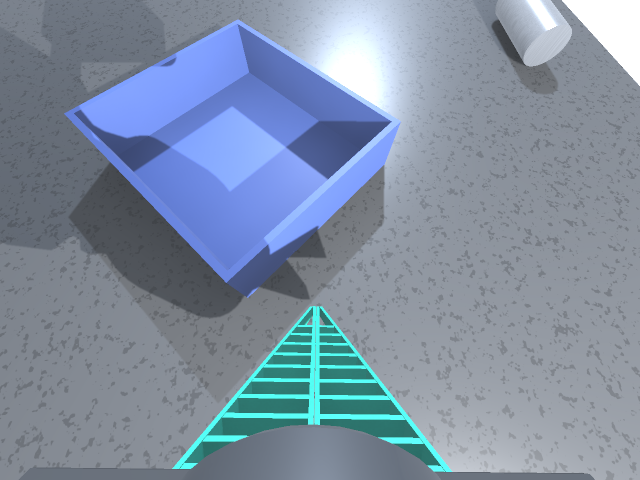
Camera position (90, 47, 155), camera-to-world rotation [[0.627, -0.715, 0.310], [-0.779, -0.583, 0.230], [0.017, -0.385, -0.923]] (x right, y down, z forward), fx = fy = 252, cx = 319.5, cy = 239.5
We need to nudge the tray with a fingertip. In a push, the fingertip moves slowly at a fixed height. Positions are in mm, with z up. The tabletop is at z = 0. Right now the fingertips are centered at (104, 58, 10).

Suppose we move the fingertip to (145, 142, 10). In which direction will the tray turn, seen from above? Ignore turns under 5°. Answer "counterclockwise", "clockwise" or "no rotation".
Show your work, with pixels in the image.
The push goes from (316, 310) to (259, 182).
In the image, it goes mostly up.
The center of mass is at (245, 149).
The push's line passes through the center of mass.
Pushing up, through the center of mass, slides it with almost no turn.
Answer: no rotation

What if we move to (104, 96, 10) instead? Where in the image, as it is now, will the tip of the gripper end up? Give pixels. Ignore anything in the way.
(266, 267)

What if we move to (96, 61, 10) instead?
(302, 317)

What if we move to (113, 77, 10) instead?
(301, 277)

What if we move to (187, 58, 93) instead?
(465, 92)
